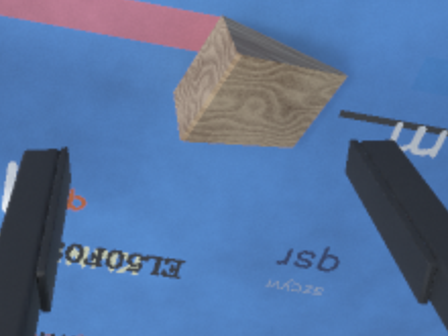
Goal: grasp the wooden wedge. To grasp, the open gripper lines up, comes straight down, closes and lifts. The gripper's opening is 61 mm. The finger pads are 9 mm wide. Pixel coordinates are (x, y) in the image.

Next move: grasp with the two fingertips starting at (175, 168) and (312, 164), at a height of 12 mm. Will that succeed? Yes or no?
No
